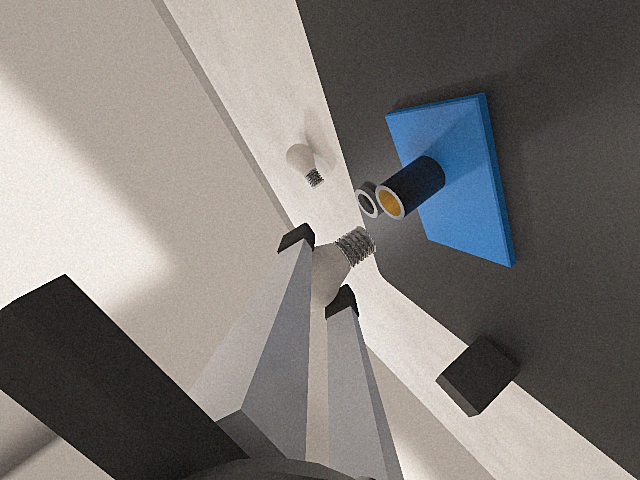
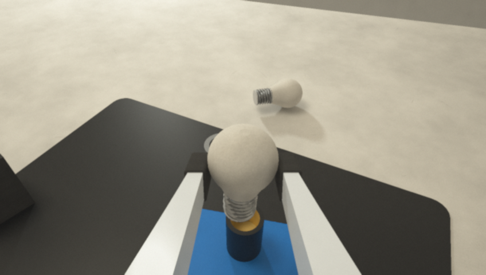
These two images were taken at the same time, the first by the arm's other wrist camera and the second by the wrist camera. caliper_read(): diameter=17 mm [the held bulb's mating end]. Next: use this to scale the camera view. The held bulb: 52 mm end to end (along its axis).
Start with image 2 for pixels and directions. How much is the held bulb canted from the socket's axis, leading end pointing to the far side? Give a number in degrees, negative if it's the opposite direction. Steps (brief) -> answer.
If it were straight, the held bulb would be seen about 35° from end-on
It's seen about 36° from end-on
Its back end leans 36 - 35 = 1° to the far side, so its leading end points to the near side
So: -1

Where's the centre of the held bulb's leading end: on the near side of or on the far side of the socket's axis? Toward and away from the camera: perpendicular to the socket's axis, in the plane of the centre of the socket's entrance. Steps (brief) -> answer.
Image 2: leading end at (239, 209), socket at (245, 217)
Image 1: leading end at (366, 238), socket at (389, 203)
Let g be the gap along the axis, d the offset away from image 2's camera, and s the offset to the right in image 2
s ≈ -3.2 mm
In image 2 it looks 4.3 mm out along the axis: 0.55 g + 0.83 d + 0.01 s = 4.3
In image 1 it looks 19.8 mm out along the axis: 0.89 g + 0.44 d - 0.16 s = 19.8
Solving: g = 28.4 mm, d = -13.6 mm
So: near side

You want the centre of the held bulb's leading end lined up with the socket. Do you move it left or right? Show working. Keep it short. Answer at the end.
Leading end at (239, 209), socket at (245, 217)
Gap along the axis ≈ 28.5 mm
Pushed straight in, it lands at (238, 238)
Its miss has a component of 5.4 px left
Scale that way ≈ 1.69 px/mm
Offset = 5.4 / 1.69 = 3.2 mm
So: right

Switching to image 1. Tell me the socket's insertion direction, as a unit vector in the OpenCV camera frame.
[0.79, -0.57, 0.22]

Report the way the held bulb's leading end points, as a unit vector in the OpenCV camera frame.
[0.81, -0.55, 0.21]

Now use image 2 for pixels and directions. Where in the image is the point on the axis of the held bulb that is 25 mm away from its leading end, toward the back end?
(241, 176)

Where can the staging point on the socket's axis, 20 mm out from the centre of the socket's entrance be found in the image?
(245, 197)

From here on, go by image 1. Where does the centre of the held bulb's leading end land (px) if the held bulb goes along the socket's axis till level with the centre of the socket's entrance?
(406, 208)
